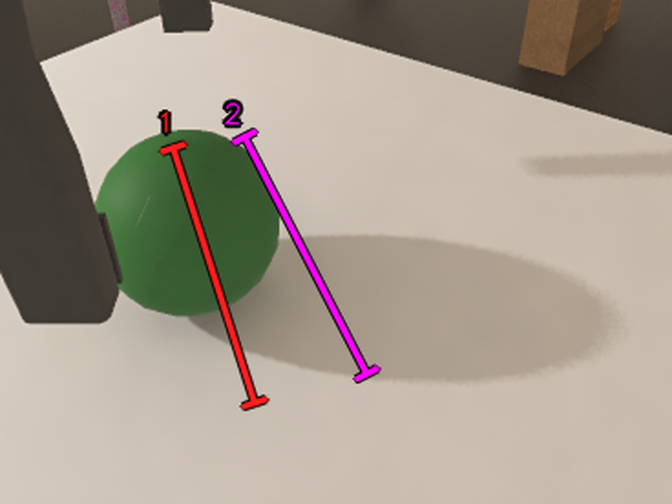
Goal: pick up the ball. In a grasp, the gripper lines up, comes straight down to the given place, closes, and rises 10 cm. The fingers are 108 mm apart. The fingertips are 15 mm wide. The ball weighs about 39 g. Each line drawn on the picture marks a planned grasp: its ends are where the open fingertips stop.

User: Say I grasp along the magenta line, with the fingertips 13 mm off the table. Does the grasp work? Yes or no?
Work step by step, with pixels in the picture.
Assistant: Open fingertips: (244, 137) and (366, 373)
Way in: clear.
The fingers overlap it by 23 mm from their tips.
They only catch its edge, so the first finger pushes it aside.
Answer: No
